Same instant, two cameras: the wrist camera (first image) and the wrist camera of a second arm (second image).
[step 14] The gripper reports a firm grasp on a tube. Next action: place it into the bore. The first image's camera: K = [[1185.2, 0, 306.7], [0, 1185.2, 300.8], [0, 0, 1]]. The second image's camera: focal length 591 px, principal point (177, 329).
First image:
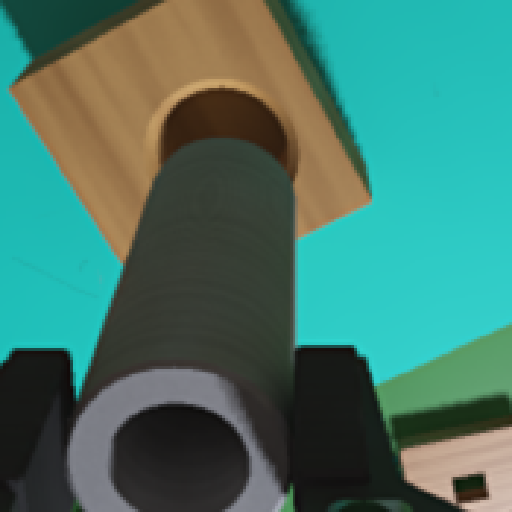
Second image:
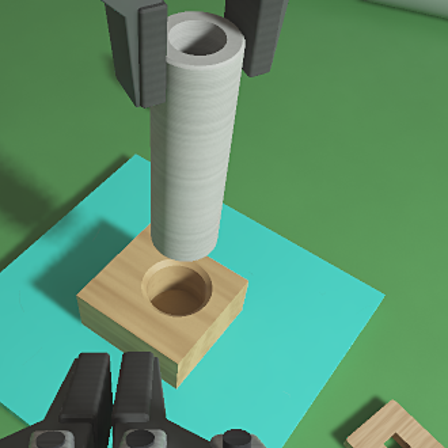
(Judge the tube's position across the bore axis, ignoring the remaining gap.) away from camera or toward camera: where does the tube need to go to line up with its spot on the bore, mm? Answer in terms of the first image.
away from camera, 0.9 mm
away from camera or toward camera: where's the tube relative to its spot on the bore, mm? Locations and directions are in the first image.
toward camera, 0.9 mm
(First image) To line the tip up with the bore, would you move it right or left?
Left
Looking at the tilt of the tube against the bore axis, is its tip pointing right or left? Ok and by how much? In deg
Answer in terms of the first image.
0.0°
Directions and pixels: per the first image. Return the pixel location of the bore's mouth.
(221, 155)
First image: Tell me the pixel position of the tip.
(223, 209)
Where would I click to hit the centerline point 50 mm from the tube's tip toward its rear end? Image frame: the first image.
(197, 358)
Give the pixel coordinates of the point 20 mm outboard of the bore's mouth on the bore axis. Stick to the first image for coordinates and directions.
(214, 192)
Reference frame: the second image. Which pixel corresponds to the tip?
(184, 234)
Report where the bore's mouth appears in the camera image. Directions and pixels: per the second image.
(177, 286)
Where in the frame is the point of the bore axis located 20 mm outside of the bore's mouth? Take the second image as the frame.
(178, 254)
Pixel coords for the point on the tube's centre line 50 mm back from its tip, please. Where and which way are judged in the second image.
(192, 116)
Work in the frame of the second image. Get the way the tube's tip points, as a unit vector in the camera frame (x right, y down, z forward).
[-0.03, 0.51, 0.86]
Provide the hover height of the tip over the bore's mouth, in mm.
29.3 mm
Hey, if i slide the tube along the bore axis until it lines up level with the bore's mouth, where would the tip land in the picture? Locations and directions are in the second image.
(180, 284)
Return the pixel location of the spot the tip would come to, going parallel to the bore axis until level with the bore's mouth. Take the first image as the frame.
(232, 152)
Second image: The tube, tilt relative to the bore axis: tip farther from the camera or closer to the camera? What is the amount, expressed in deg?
0.0°
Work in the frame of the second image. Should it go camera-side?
Yes.
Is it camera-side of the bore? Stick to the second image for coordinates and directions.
No.
